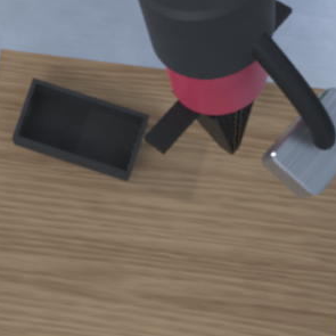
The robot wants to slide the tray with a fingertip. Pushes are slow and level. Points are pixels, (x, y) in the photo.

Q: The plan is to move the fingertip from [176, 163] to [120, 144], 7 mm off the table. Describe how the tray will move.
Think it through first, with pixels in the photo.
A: In the photo, it goes mostly left.
The center of mass is at [80, 131].
The push's line passes through the center of mass.
Pushing left, through the center of mass, slides it with almost no turn.
Answer: It slides along with almost no turn.
